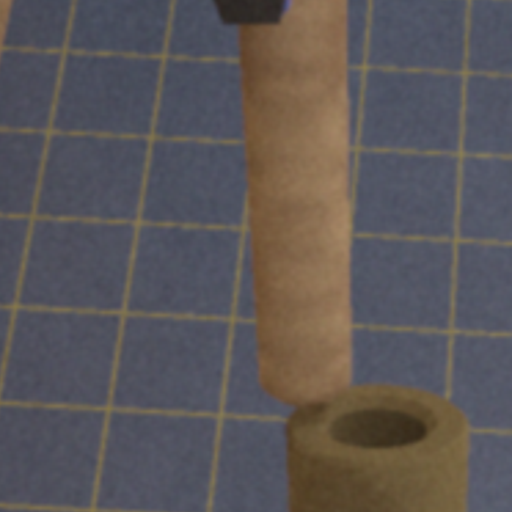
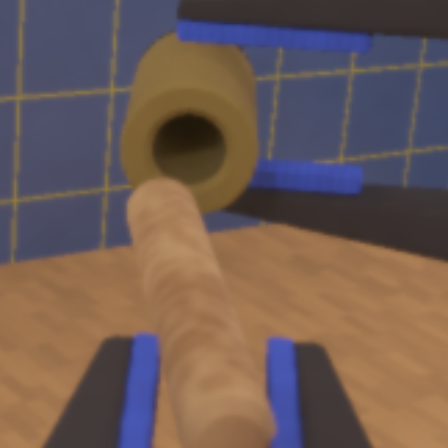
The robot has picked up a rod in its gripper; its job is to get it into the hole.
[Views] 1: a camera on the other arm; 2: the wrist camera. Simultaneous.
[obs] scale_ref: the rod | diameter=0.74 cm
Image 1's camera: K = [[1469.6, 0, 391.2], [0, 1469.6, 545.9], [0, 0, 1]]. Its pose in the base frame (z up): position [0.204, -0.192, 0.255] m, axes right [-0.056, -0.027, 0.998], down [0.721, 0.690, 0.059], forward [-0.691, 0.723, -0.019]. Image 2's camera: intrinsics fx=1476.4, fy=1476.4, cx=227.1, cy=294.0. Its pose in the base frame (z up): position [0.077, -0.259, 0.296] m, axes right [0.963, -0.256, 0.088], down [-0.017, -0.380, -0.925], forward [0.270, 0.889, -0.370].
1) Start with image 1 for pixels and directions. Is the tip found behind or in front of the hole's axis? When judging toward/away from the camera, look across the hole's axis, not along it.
Behind
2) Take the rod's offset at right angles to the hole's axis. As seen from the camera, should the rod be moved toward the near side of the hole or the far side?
near
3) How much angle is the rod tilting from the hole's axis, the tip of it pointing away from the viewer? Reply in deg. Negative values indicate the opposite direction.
9
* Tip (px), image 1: x=305, y=389
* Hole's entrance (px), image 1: x=377, y=421
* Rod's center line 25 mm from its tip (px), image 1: x=294, y=91
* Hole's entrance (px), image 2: x=188, y=152
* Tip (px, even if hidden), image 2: x=160, y=207
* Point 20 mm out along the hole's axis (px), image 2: x=182, y=219
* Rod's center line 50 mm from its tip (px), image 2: x=229, y=438
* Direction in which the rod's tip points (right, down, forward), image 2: [-0.15, -0.40, 0.90]
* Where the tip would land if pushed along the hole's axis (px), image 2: x=161, y=202
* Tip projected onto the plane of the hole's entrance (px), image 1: x=306, y=405
